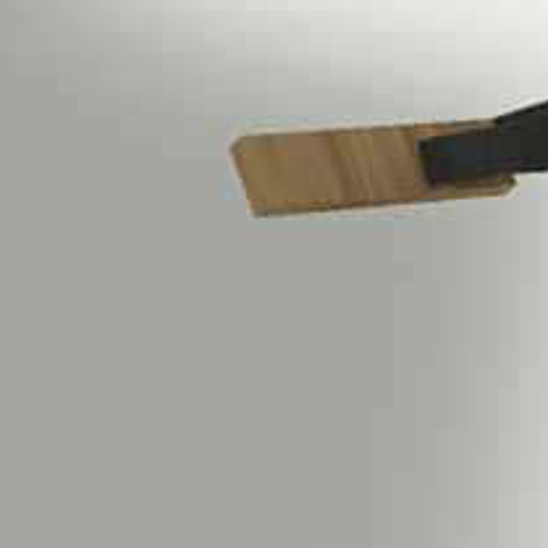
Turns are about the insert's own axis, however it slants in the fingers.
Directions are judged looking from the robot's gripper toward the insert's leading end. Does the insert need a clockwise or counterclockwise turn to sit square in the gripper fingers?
Counterclockwise
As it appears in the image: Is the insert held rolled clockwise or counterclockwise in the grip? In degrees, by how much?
21.4 degrees counterclockwise
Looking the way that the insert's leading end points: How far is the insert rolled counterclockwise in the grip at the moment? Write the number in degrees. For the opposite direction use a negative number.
-21.4
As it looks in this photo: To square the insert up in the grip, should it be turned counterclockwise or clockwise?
Clockwise
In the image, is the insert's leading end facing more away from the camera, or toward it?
Toward
